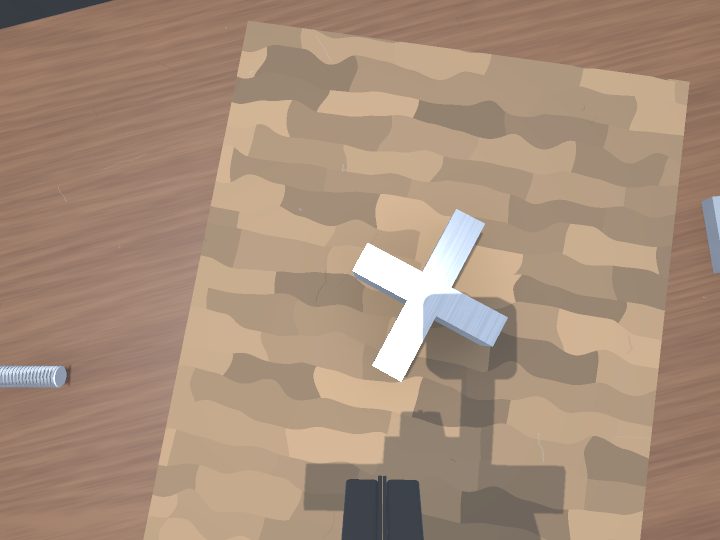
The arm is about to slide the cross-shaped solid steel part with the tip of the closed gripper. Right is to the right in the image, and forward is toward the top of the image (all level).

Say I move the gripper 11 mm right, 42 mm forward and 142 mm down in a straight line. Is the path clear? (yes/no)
no
